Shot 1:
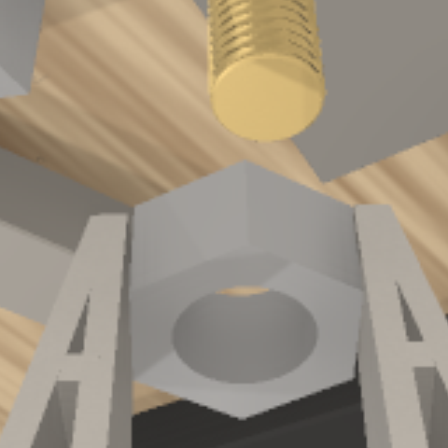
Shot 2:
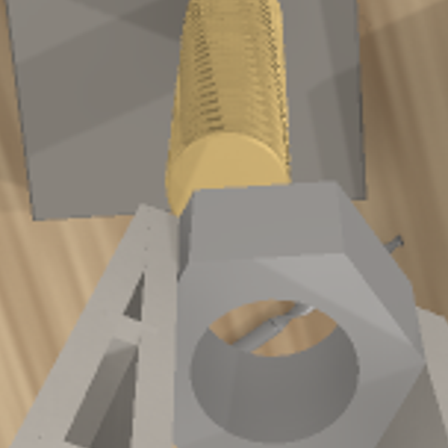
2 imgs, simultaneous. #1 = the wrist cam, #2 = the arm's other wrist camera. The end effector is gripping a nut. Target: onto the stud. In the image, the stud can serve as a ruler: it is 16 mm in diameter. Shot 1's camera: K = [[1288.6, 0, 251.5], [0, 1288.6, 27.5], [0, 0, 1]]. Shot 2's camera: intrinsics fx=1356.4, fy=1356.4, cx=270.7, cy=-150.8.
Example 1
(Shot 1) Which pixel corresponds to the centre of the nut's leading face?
(241, 248)
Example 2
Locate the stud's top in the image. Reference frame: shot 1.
(267, 100)
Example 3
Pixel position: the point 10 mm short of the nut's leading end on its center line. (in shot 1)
(244, 312)
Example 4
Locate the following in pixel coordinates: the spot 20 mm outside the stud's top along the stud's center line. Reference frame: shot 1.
(274, 205)
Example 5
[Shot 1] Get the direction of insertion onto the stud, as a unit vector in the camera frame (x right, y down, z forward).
[-0.03, -0.60, 0.80]
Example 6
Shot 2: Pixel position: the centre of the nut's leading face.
(272, 290)
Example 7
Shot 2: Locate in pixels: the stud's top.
(227, 190)
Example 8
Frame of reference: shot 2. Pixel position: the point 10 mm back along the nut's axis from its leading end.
(274, 349)
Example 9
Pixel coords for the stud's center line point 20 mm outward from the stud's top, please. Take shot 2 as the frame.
(224, 284)
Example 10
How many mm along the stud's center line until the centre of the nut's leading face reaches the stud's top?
23.6 mm
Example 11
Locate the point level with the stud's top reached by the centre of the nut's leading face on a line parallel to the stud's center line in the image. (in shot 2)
(269, 178)
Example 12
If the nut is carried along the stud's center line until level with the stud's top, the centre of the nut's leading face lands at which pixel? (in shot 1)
(237, 121)
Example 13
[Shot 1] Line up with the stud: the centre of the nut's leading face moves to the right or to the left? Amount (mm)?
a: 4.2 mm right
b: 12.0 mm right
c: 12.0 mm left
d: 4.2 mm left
a
